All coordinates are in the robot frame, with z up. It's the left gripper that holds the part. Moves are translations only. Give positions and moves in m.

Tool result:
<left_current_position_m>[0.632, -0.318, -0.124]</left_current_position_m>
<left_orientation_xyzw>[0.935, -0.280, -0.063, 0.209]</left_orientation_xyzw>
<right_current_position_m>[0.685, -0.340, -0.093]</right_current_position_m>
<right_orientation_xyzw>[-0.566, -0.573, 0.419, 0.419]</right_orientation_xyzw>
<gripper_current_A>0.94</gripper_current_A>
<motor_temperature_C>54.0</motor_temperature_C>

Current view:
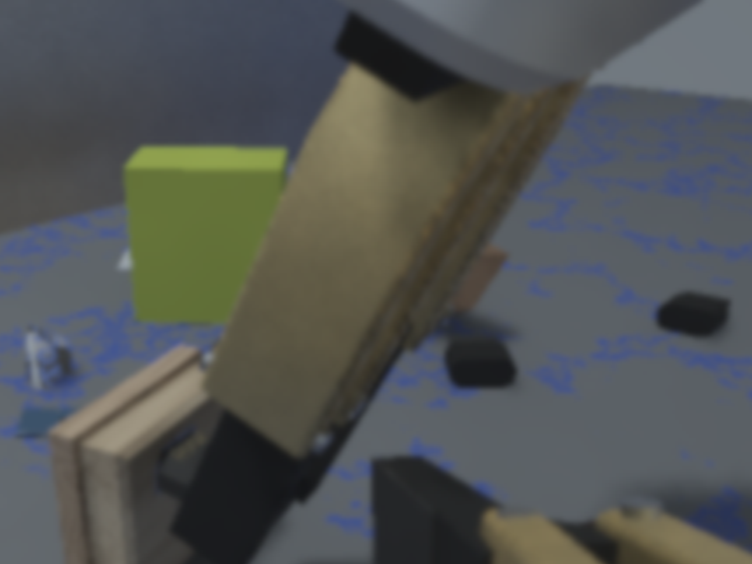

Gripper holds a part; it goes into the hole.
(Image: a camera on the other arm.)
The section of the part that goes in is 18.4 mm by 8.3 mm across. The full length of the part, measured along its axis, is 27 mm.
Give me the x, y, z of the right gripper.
[0.685, -0.340, -0.093]

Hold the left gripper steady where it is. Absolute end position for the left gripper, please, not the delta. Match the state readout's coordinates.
[0.632, -0.318, -0.124]
